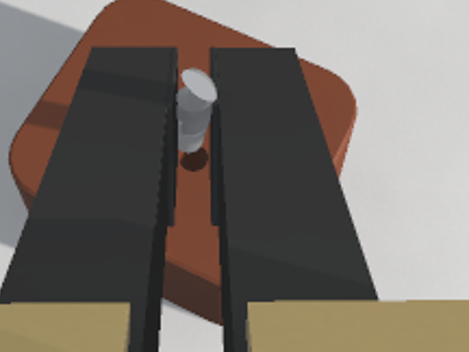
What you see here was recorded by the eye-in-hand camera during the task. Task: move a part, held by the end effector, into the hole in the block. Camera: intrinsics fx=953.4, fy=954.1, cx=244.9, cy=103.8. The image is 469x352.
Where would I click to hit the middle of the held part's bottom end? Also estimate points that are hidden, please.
[188, 138]
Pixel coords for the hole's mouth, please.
[193, 158]
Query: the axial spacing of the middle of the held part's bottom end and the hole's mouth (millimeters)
6.9
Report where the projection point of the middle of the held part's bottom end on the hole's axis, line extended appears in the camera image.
[192, 141]
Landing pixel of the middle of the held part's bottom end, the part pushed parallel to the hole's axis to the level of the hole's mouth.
[189, 155]
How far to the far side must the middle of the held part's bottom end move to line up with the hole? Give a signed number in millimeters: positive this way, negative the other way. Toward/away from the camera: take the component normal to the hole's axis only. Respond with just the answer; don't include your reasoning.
-0.6
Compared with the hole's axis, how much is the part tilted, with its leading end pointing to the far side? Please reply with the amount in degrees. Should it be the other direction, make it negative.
21
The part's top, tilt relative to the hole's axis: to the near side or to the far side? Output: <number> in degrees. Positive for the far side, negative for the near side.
-21
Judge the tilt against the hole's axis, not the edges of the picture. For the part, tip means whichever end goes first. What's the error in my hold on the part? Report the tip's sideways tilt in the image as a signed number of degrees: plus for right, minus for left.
-2°
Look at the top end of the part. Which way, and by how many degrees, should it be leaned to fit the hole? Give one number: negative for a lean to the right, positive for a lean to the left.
+2°
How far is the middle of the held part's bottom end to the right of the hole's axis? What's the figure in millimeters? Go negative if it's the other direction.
-0.8
